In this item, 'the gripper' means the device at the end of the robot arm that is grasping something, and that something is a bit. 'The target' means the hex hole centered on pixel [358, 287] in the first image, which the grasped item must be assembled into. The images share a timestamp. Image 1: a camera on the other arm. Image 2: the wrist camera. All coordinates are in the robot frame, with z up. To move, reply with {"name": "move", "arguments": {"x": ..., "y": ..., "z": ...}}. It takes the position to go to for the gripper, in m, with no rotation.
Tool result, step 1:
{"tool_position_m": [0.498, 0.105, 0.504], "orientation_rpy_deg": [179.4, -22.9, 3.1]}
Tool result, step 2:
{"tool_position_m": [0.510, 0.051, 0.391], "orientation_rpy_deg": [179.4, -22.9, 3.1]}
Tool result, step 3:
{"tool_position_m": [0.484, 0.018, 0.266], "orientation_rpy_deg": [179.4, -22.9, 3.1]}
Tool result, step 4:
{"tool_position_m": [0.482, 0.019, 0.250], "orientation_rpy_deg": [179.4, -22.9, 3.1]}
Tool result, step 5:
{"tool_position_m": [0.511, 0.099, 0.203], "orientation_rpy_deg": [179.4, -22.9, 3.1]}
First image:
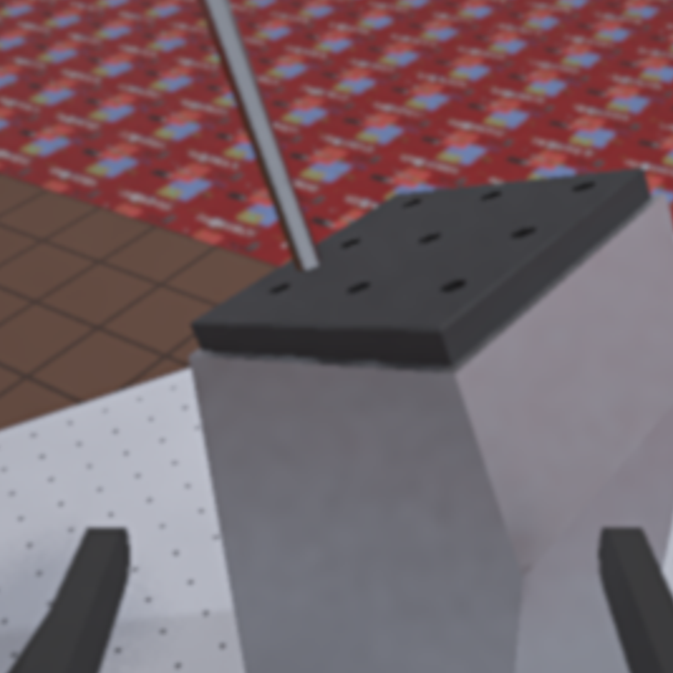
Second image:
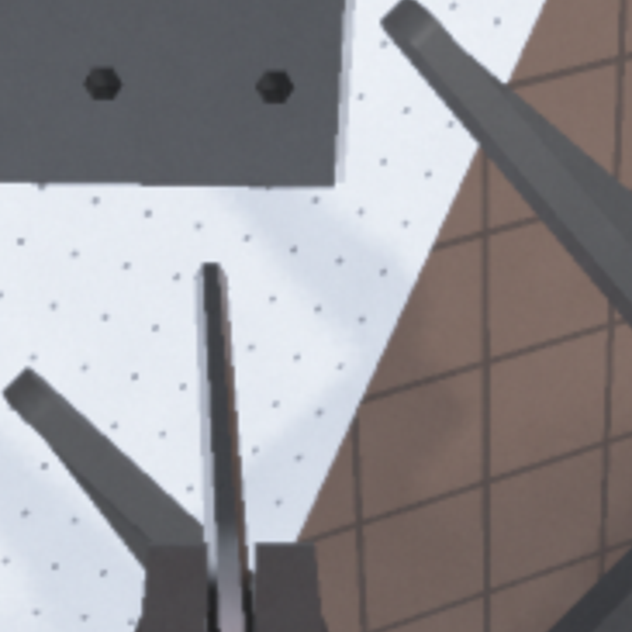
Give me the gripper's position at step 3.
[0.484, 0.018, 0.266]

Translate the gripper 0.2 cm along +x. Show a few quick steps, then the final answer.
Now at [0.511, 0.099, 0.203]
Move by [0.002, 0.000, 0.000]
x: 0.511 + 0.002 = 0.513
y: 0.099 + 0.000 = 0.099
z: 0.203 + 0.000 = 0.203
Final answer: {"name": "move", "arguments": {"x": 0.513, "y": 0.099, "z": 0.203}}
